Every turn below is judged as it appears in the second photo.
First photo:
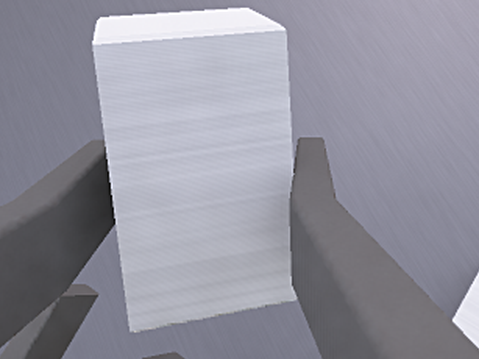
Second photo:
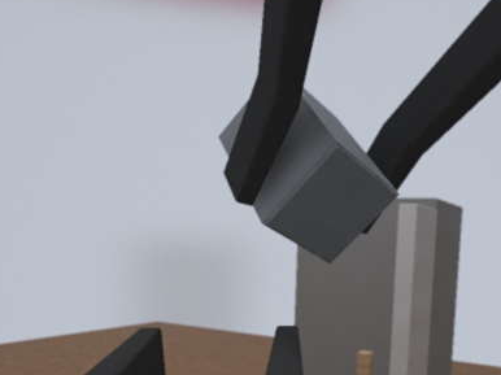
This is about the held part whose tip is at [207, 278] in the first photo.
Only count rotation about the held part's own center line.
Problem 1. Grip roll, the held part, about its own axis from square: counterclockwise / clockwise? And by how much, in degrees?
clockwise, 17.4°

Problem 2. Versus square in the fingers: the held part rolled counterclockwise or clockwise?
clockwise
